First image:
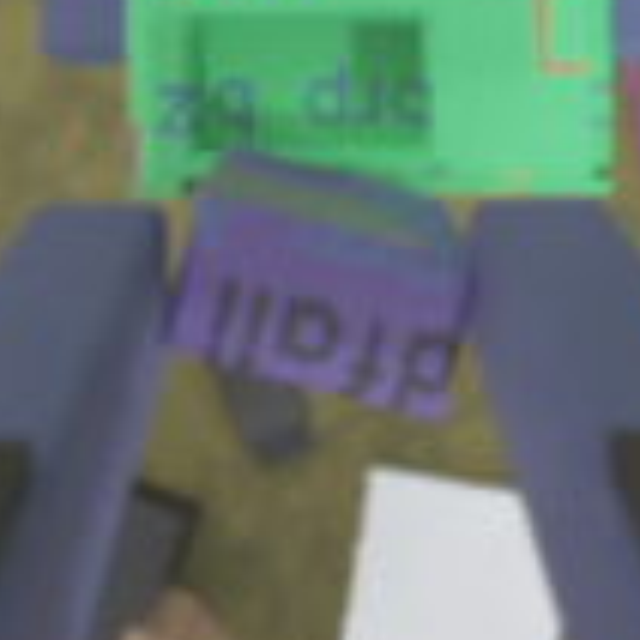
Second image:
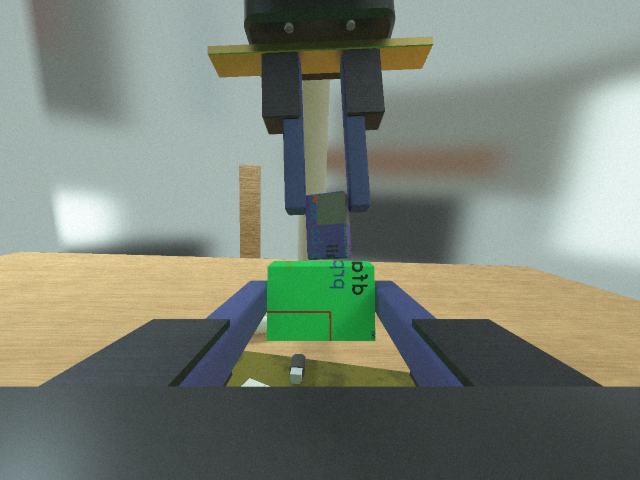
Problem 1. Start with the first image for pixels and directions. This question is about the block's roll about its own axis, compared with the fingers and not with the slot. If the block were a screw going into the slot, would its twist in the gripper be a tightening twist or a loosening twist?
It would be a tightening twist of 16 degrees.
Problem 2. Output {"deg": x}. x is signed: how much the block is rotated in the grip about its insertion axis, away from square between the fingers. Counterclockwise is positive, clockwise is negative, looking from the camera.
{"deg": -16}
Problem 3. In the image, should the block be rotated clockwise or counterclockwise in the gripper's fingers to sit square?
counterclockwise
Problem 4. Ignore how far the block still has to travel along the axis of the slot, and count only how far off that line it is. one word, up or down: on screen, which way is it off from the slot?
down
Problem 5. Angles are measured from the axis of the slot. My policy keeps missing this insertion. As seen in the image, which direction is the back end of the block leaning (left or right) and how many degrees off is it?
Right, 3 degrees
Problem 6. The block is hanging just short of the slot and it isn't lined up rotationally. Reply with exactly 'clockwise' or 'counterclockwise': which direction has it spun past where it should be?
clockwise
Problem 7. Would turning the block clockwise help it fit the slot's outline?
No.
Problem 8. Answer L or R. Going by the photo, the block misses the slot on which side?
R
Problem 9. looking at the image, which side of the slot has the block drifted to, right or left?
right
